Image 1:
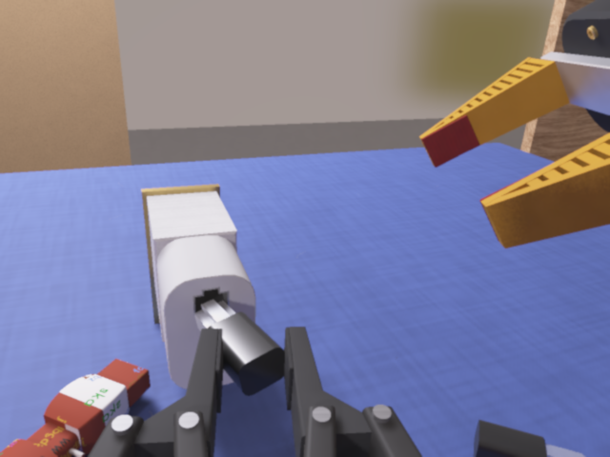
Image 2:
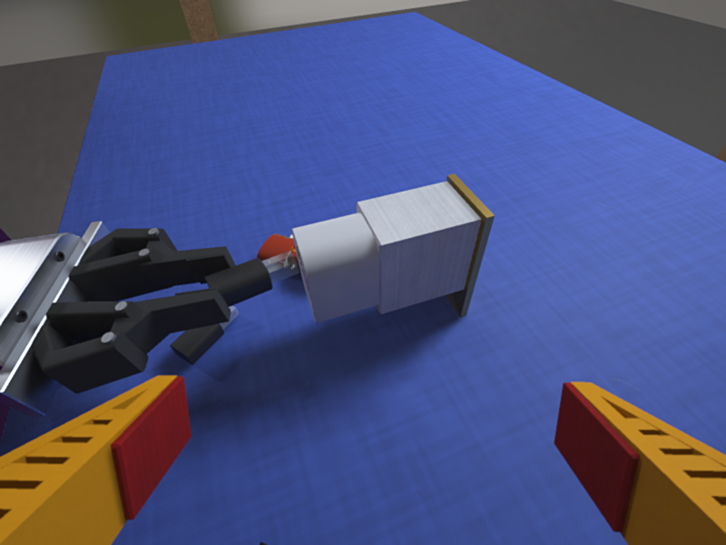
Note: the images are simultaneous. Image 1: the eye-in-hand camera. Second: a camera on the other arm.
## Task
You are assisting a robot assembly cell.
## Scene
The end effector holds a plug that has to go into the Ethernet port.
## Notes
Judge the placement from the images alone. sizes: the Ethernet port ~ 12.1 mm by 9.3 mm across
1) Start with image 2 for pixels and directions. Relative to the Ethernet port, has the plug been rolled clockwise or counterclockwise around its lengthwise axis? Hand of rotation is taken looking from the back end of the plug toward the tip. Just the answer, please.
Counterclockwise

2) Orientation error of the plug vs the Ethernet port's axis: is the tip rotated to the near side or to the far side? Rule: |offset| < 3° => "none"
Far side

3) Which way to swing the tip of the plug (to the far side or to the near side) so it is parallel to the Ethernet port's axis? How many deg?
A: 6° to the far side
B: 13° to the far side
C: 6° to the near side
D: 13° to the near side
D

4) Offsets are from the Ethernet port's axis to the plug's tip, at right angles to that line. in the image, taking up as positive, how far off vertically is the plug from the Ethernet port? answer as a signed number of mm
-1.2 mm

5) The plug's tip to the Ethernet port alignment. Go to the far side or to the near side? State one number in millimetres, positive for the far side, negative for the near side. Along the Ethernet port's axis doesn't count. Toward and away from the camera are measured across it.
-2.6

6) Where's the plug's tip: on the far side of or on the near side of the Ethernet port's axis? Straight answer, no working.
Far side

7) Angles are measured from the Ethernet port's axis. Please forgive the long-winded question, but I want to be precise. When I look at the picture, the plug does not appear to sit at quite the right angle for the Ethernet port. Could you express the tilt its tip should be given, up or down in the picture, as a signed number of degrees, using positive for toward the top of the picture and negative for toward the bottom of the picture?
-7°

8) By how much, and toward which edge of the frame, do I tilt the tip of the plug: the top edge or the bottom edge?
7° toward the bottom edge

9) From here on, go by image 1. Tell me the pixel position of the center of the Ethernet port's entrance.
(211, 302)

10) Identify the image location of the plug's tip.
(210, 313)

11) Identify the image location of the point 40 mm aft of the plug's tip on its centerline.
(262, 369)

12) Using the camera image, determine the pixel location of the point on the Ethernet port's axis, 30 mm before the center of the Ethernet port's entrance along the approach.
(226, 352)

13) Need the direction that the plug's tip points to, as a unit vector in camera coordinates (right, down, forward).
[-0.55, -0.29, 0.78]

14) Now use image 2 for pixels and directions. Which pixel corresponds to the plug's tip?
(293, 262)

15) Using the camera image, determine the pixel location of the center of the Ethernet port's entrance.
(299, 258)

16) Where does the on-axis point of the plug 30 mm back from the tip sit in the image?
(235, 284)

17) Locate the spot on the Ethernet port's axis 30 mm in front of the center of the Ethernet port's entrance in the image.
(238, 273)

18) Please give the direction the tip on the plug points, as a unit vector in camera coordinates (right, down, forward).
[0.84, -0.37, 0.41]

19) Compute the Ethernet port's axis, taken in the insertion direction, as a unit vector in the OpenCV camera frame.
[0.95, -0.26, 0.20]

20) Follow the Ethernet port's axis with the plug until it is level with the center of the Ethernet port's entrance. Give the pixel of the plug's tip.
(300, 260)

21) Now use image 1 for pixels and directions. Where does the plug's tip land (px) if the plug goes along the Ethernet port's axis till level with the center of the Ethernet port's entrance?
(208, 309)
